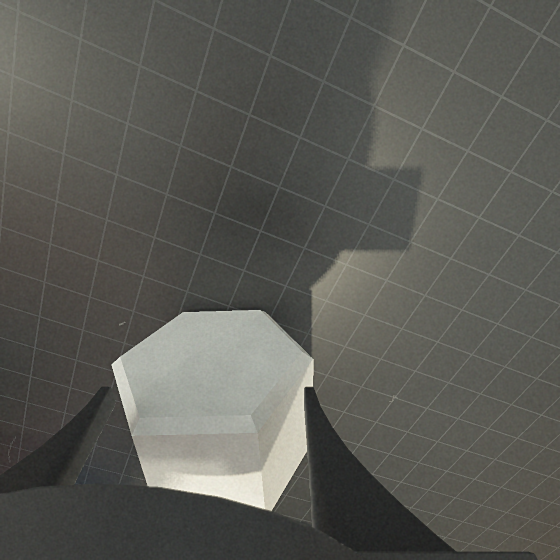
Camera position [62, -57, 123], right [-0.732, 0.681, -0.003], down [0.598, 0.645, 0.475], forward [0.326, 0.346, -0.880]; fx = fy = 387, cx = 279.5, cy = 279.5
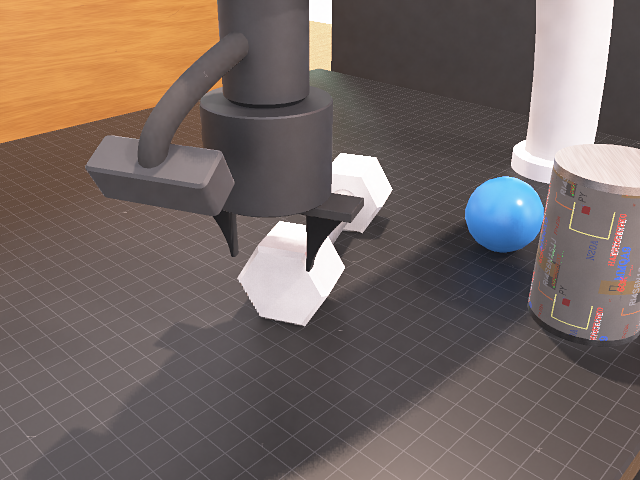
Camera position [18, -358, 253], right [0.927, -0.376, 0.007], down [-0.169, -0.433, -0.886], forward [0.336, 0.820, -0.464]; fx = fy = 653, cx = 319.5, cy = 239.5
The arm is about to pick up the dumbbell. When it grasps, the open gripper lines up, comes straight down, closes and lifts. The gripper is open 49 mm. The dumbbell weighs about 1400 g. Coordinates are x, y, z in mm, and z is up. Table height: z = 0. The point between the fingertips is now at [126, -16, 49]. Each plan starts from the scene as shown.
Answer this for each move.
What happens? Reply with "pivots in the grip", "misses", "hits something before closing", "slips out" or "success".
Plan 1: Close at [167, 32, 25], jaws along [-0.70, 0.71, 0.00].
pivots in the grip
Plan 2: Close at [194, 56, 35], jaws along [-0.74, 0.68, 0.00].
slips out
